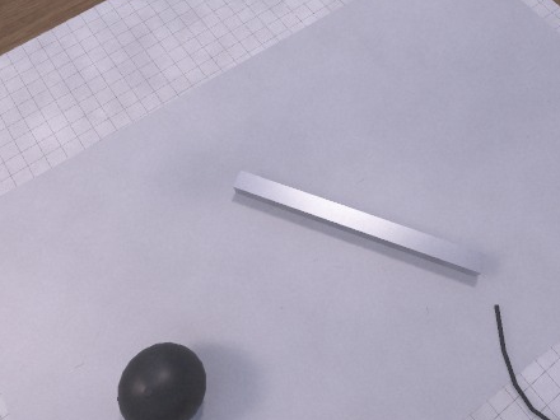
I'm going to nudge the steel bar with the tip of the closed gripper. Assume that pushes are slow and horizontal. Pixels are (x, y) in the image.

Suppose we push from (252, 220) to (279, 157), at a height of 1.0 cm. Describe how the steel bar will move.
It slides, and turns clockwise by about 20° (seen from above).
